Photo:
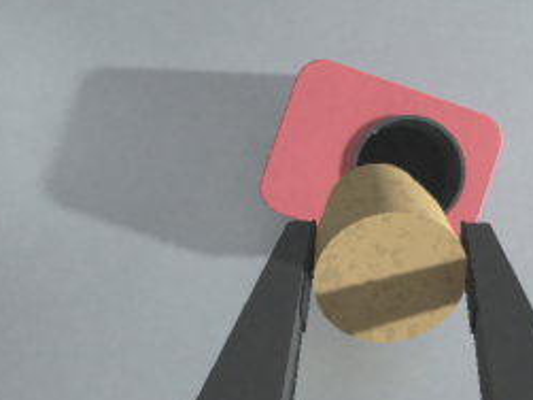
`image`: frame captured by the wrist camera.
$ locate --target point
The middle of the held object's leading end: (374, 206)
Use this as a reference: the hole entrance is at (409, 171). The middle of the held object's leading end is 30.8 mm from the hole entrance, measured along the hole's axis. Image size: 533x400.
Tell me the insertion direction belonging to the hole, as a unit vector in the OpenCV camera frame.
[-0.05, 0.02, 1.00]
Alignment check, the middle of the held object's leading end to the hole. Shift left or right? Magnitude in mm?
Right, 12 mm
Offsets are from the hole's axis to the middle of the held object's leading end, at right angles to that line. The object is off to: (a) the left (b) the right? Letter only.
a
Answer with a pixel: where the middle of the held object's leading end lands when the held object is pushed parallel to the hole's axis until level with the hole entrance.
(370, 201)
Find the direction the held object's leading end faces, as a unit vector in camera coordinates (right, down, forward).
[-0.11, -0.42, 0.90]
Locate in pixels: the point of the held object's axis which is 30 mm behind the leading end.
(389, 271)
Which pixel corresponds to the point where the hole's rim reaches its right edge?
(461, 171)
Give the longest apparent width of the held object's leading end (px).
95 px
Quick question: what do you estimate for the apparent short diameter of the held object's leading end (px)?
83 px
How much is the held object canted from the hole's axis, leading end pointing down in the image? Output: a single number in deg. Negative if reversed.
-26
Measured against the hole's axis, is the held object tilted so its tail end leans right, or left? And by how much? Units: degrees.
Right, 4 deg
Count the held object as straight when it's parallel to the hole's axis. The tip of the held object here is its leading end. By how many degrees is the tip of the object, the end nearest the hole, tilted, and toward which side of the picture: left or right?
4° to the left
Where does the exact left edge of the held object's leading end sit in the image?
(326, 208)
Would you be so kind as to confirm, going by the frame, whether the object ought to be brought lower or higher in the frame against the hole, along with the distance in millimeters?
Higher, 9 mm
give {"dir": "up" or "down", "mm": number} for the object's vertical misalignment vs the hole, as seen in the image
{"dir": "down", "mm": 9}
